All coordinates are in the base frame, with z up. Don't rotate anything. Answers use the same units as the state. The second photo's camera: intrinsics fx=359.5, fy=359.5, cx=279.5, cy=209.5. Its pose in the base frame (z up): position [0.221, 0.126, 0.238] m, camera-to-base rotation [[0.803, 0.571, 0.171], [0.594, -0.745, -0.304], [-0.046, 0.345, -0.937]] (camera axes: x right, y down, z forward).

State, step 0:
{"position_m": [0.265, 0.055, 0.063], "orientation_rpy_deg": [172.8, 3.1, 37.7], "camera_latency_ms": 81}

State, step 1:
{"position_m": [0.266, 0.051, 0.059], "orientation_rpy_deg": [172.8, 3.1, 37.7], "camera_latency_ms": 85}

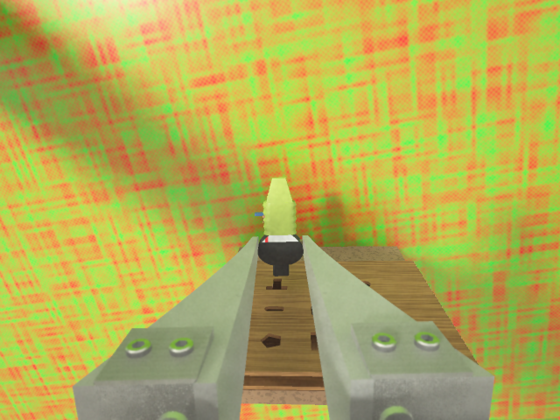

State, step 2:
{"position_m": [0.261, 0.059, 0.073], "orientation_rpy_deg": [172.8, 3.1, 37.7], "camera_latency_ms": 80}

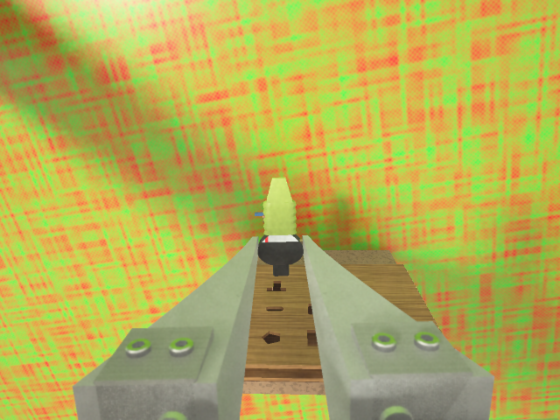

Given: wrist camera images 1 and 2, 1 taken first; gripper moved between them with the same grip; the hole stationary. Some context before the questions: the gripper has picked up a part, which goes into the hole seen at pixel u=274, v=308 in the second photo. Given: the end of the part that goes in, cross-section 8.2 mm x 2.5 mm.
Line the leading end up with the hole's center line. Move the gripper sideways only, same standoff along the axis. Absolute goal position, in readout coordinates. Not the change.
[0.258, 0.057, 0.077]
